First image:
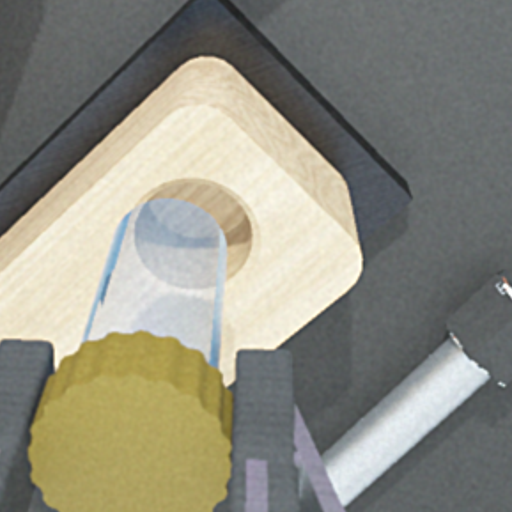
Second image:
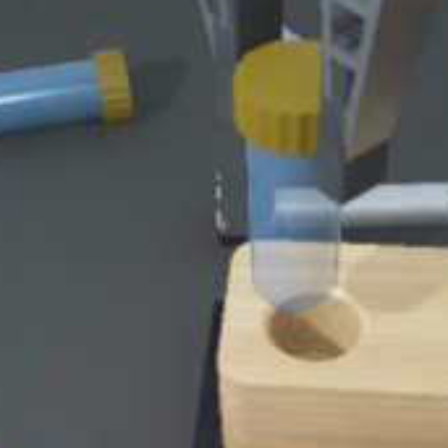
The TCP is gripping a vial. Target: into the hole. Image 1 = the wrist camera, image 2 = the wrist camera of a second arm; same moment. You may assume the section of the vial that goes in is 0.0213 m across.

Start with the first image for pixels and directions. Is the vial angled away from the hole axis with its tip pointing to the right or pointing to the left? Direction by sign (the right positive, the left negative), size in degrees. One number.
0
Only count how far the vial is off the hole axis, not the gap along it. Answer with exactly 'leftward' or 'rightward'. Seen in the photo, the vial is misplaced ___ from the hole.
leftward
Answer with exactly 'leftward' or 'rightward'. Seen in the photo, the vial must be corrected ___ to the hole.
rightward
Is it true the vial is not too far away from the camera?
Yes
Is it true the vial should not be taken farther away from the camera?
No
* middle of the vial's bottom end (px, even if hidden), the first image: (169, 249)
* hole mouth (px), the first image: (192, 240)
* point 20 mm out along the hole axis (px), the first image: (186, 287)
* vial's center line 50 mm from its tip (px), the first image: (139, 411)
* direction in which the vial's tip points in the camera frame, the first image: [0.04, -0.40, 0.92]
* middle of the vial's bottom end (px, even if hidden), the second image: (294, 281)
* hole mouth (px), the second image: (315, 321)
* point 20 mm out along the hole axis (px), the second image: (317, 268)
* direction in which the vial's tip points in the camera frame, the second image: [0.02, 0.65, 0.76]
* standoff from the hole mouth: 24.0 mm
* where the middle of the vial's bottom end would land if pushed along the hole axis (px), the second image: (294, 346)
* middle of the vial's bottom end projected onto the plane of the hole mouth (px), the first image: (179, 196)
